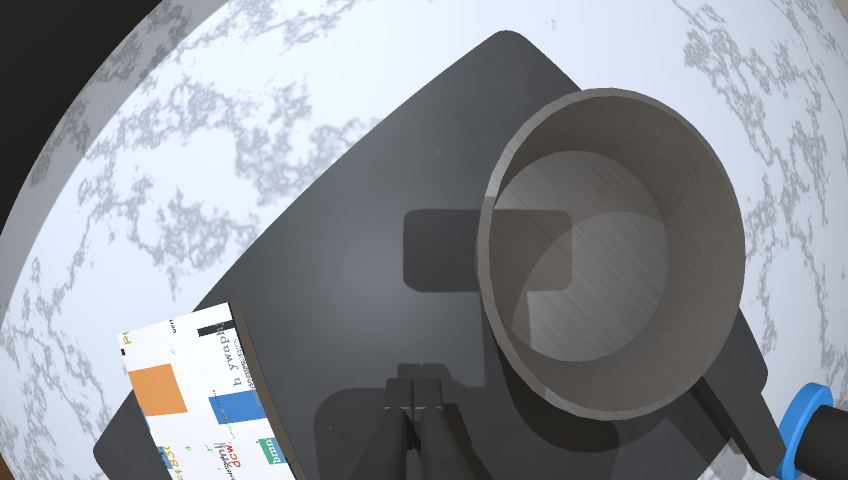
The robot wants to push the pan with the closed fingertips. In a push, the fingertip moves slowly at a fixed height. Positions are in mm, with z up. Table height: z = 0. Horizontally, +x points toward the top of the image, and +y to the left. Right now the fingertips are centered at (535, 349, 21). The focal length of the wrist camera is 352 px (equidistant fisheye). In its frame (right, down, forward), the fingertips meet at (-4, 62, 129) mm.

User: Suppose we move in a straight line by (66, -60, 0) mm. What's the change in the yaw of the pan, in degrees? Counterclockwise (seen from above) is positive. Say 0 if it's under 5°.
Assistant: -27
